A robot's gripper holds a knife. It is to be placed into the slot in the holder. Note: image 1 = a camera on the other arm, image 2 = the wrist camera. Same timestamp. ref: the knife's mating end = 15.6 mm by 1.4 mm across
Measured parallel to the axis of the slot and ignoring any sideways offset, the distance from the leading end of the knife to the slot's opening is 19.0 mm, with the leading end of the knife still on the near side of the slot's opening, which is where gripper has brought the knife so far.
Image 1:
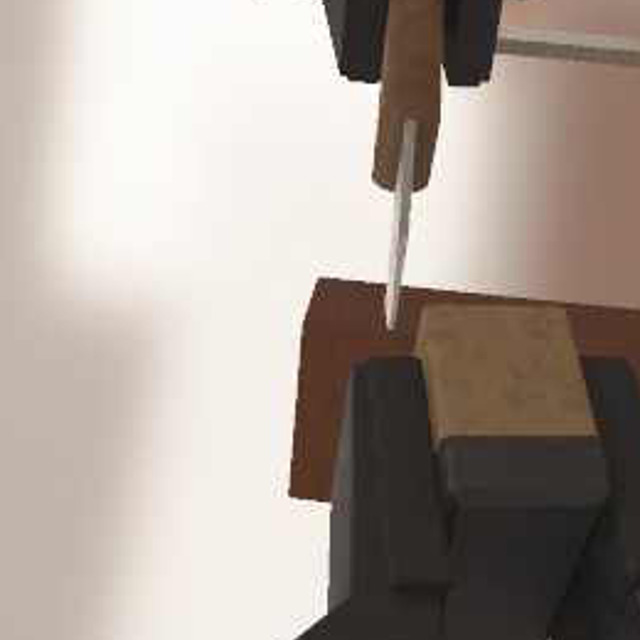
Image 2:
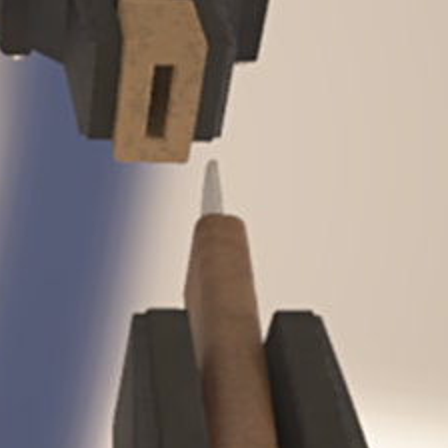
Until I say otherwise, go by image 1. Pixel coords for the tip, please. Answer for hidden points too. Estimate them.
(392, 318)

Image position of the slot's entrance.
(473, 400)

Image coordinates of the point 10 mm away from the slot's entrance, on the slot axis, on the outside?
(463, 342)

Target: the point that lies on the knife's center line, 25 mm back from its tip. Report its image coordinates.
(403, 182)

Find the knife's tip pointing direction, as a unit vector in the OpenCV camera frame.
[-0.20, 0.69, -0.69]

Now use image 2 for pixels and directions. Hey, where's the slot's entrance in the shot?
(159, 104)

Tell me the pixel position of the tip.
(205, 177)

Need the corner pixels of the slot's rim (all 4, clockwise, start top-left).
(154, 65), (174, 66), (164, 140), (144, 139)

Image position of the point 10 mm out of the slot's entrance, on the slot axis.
(165, 130)

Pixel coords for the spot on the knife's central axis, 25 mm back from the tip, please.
(212, 241)

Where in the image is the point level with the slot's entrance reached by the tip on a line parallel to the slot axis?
(192, 123)

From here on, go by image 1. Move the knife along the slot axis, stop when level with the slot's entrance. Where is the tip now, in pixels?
(404, 425)

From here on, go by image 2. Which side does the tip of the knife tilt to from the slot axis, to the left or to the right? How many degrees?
4 degrees right

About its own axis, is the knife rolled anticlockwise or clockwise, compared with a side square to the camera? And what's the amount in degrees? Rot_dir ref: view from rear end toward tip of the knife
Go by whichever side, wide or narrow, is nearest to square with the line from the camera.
13 degrees clockwise

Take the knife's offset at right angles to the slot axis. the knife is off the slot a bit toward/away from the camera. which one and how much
away, 7 mm

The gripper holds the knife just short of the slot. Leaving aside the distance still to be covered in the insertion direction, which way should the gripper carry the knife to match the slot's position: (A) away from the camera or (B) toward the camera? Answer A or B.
B

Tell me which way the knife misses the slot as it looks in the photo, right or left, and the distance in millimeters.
Right, 6 millimeters

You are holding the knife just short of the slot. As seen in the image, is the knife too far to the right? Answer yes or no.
Yes

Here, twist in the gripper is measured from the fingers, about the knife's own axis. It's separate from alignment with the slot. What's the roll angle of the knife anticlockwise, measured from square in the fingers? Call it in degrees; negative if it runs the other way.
-1

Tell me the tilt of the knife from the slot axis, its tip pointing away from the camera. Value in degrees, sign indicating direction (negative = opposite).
12

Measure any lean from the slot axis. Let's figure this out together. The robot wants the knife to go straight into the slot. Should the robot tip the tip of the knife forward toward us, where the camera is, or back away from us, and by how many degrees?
Forward toward us, 12 degrees.

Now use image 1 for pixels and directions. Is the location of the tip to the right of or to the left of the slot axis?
left
